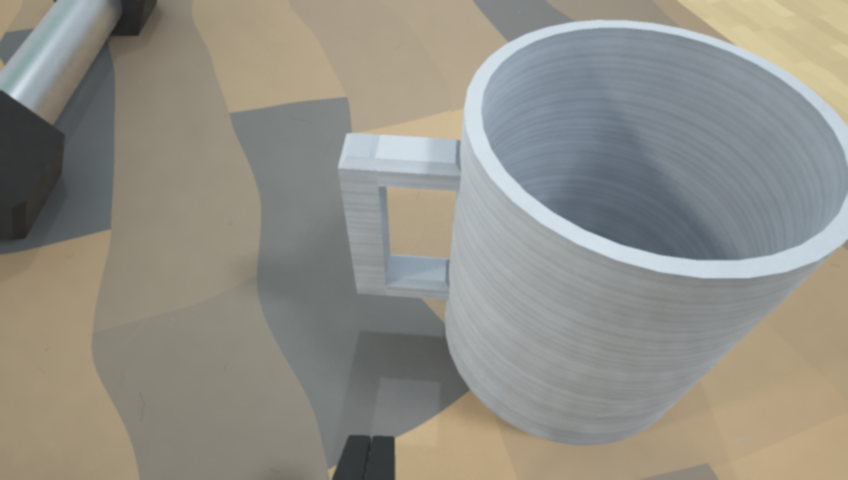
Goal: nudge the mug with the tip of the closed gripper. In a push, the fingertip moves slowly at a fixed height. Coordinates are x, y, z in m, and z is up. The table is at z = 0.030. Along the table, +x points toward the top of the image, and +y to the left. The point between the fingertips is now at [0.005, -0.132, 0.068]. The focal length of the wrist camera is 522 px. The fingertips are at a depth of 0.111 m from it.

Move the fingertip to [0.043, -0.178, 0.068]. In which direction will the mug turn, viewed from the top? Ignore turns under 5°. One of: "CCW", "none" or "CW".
CCW

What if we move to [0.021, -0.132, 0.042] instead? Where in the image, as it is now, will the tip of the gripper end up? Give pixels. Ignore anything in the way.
[380, 433]

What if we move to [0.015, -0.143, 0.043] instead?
[419, 457]

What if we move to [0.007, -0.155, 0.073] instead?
[480, 457]
